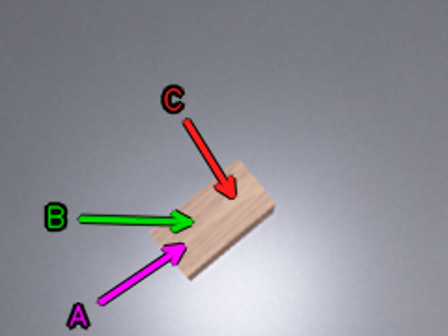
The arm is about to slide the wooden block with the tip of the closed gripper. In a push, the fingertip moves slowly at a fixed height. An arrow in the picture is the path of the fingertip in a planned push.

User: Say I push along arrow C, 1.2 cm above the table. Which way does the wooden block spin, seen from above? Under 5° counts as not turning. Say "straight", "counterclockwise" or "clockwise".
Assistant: clockwise
